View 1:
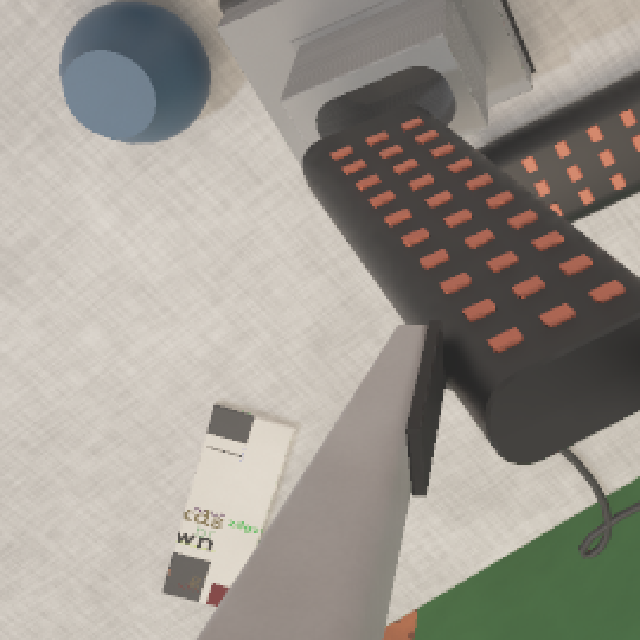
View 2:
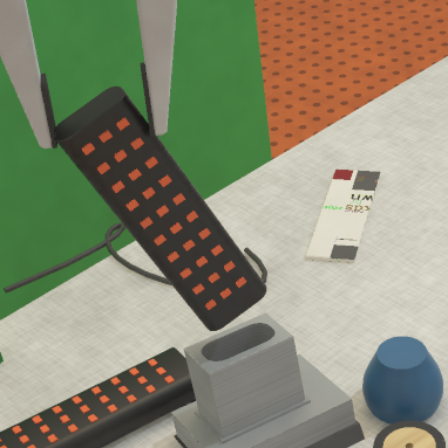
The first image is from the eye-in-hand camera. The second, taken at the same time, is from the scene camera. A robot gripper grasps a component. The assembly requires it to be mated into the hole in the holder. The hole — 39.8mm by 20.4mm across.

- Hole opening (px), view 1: (386, 115)
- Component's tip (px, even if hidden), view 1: (371, 153)
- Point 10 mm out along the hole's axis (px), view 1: (383, 130)
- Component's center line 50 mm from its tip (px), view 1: (430, 214)
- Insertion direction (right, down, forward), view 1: [-0.08, -0.57, 0.81]
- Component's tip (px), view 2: (235, 305)
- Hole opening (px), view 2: (238, 341)
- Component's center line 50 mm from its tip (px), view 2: (185, 240)
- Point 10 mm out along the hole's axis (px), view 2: (234, 325)
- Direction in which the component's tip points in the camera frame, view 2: [0.42, 0.63, 0.66]
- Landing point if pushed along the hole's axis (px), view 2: (243, 339)
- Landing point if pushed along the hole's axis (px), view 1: (376, 119)

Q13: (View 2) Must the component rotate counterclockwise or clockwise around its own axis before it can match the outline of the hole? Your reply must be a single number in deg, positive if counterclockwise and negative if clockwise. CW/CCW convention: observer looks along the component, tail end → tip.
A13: 8

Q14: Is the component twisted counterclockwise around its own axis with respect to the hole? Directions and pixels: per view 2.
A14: No

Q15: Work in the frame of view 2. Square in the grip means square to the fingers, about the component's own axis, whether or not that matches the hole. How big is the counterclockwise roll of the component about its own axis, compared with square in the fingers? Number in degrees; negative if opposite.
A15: 16

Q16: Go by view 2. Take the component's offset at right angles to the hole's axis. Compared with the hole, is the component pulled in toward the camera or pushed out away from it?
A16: Pushed out

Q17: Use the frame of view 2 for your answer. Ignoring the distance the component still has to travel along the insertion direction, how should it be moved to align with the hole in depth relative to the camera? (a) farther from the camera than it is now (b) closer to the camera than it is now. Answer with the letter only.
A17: b

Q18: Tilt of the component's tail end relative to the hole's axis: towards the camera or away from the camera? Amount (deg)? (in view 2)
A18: Towards, 9°

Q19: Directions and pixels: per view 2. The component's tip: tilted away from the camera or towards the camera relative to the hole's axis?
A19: Away

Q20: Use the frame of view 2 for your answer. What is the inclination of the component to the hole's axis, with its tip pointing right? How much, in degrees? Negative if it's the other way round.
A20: 20

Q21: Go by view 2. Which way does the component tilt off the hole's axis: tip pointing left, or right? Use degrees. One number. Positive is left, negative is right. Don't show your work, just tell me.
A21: -20

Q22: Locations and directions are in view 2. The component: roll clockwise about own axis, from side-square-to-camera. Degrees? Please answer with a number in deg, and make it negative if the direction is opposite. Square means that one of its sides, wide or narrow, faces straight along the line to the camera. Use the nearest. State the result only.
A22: 1

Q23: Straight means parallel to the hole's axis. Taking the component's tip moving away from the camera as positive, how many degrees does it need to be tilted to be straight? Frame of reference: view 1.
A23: -13°

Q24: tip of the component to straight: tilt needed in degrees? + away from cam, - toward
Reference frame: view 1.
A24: -13°
